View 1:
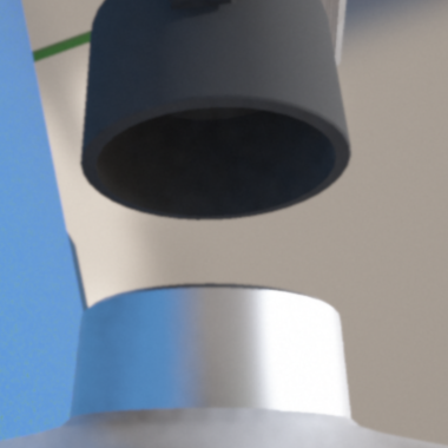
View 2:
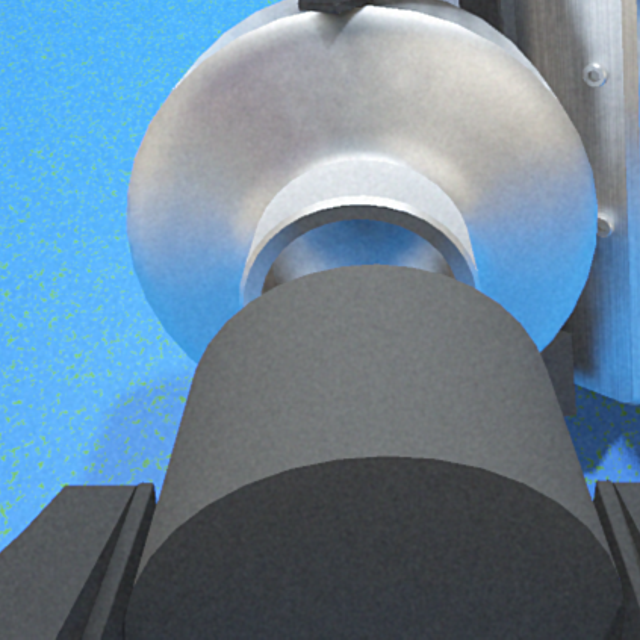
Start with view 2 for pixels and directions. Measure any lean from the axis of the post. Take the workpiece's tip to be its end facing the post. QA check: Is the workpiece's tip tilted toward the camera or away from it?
The tip is tilted 2° toward the camera.
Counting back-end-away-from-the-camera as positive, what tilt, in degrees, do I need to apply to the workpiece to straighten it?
-2 degrees
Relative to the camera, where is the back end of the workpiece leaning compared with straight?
Away from the camera
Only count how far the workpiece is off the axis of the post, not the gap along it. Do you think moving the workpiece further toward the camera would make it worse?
Yes
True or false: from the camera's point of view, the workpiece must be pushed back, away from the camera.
True
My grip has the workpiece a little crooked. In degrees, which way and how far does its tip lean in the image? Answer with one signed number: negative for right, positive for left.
2°
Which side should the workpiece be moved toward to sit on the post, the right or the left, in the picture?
left
